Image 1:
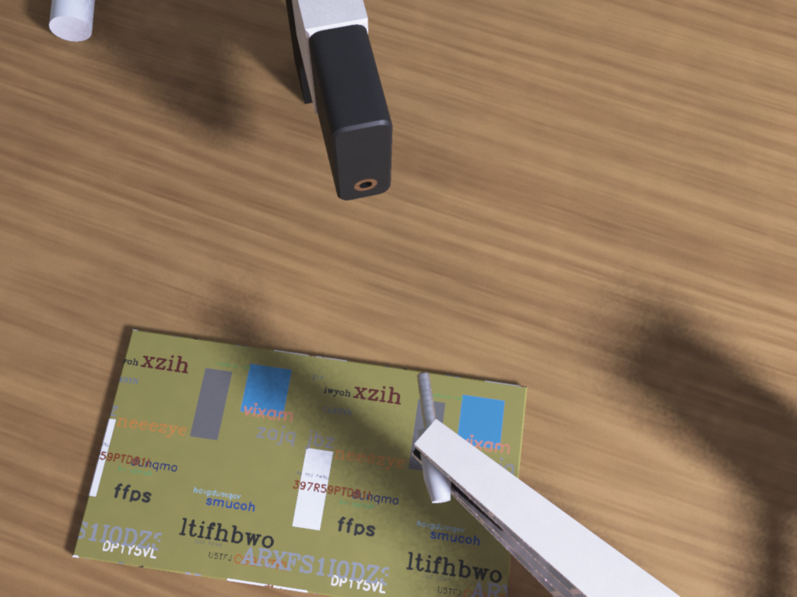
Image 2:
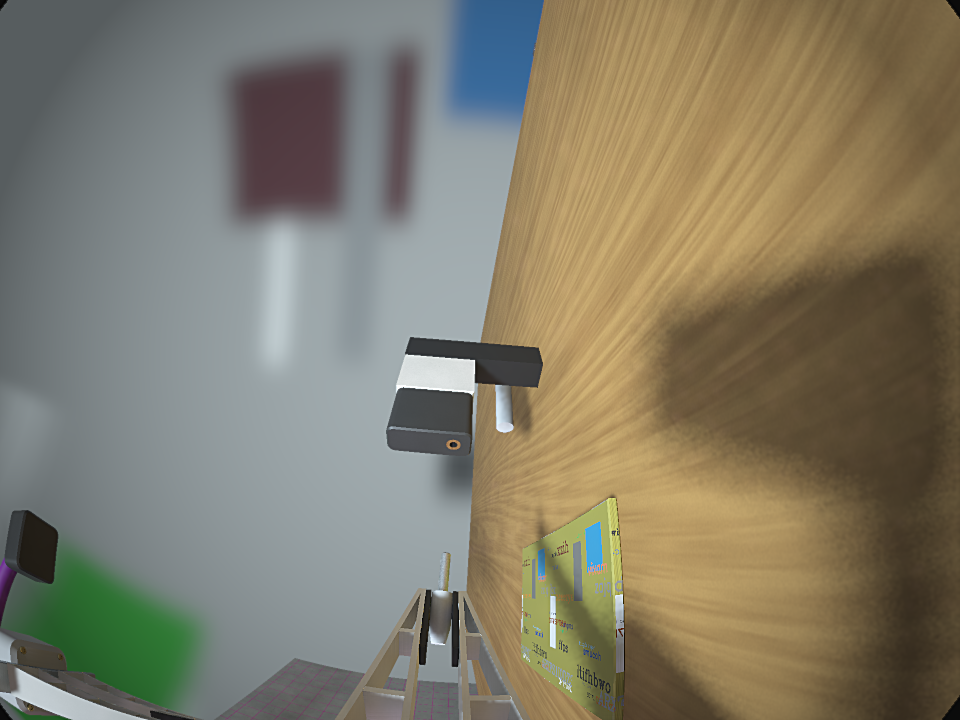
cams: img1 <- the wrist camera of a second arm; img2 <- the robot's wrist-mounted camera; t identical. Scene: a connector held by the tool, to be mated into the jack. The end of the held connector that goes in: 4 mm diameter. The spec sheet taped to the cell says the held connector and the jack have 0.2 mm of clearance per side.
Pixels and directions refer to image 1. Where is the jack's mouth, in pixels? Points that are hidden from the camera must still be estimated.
(365, 184)
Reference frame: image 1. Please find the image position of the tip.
(422, 373)
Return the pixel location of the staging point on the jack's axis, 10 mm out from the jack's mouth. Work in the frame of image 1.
(372, 211)
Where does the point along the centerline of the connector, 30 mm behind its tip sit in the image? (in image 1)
(436, 469)
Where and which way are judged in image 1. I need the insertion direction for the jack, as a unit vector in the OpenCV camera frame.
[-0.23, -0.92, 0.33]
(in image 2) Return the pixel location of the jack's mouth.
(453, 444)
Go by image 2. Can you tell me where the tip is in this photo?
(446, 553)
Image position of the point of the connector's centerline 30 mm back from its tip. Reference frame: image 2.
(440, 621)
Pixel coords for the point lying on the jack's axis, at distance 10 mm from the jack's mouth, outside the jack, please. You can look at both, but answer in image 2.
(452, 458)
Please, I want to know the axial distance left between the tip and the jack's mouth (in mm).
68 mm
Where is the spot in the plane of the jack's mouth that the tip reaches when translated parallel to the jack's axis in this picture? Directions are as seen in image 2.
(453, 440)
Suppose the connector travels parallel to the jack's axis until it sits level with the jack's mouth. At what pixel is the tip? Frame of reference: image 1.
(374, 182)
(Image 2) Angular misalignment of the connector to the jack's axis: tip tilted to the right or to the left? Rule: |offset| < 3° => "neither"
neither
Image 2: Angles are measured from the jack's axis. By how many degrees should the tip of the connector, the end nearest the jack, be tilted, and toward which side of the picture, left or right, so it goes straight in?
2° to the left
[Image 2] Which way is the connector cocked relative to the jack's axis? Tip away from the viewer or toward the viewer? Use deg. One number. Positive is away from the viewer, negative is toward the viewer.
-6
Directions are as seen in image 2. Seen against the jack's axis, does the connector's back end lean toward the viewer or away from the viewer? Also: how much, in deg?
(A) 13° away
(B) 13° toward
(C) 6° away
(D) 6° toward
C
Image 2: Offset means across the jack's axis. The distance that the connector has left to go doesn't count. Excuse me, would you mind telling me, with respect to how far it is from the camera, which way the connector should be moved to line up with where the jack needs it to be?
Farther from the camera
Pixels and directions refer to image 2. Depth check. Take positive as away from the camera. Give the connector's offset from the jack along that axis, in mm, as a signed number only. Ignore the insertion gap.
-3
